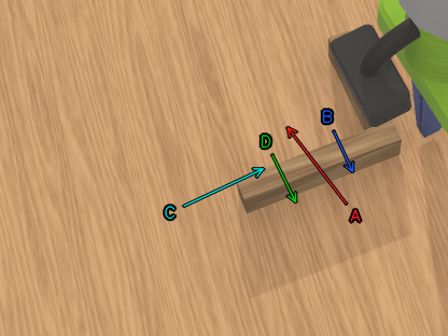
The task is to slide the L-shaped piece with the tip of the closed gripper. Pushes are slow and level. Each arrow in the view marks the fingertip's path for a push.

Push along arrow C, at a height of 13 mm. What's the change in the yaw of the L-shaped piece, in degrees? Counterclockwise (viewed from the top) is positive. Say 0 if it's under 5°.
0
